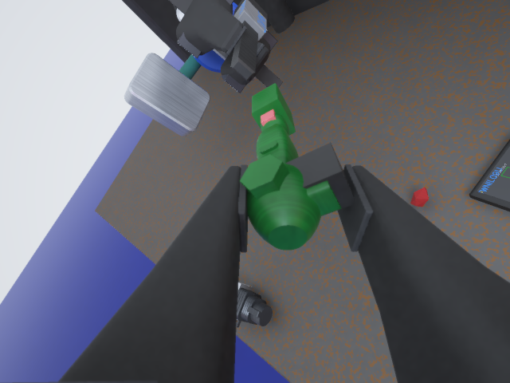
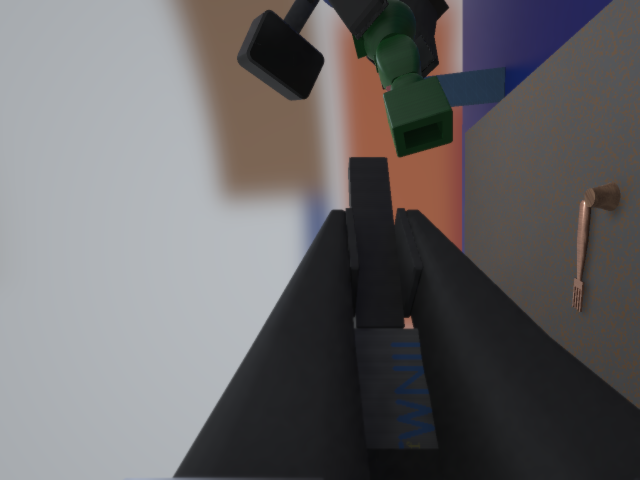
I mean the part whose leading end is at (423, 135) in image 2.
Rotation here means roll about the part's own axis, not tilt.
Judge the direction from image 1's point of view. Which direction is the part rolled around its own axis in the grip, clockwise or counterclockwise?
Counterclockwise

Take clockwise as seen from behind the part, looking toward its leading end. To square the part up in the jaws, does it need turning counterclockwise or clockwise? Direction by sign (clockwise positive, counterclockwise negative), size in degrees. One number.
30

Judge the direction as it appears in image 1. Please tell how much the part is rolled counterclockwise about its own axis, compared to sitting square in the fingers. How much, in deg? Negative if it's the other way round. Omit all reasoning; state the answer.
30
